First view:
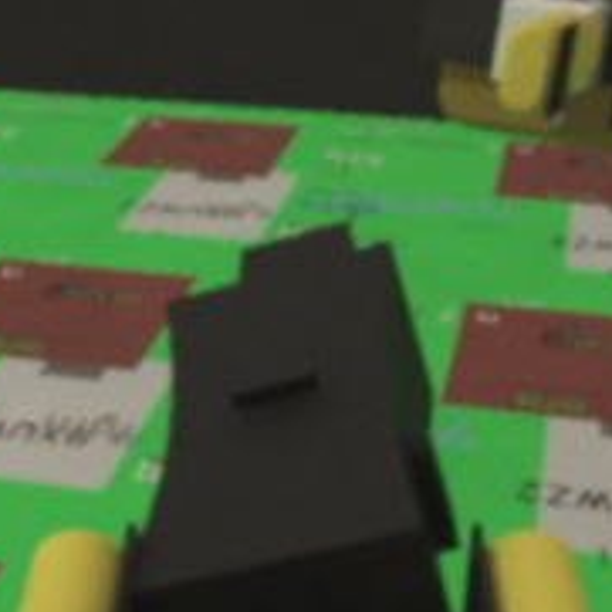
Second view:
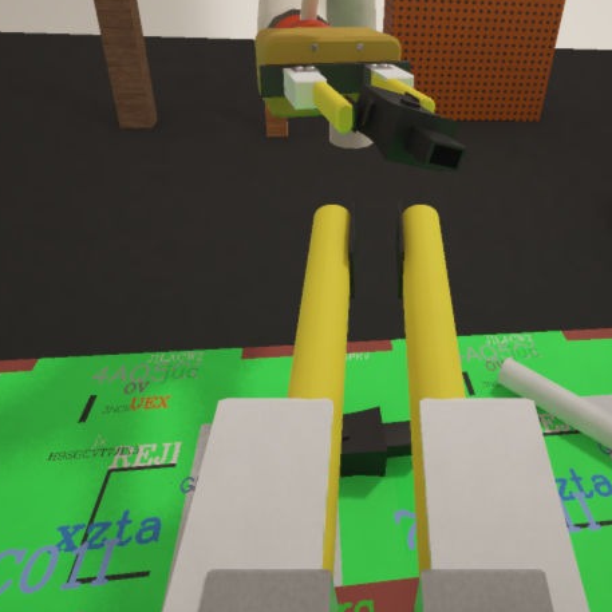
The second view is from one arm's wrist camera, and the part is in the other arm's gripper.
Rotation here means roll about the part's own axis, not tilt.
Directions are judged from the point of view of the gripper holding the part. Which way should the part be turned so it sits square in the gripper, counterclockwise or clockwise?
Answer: Clockwise
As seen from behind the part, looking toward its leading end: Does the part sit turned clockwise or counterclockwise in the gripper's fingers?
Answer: Counterclockwise
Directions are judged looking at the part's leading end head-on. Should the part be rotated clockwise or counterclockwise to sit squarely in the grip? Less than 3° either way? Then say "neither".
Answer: Counterclockwise
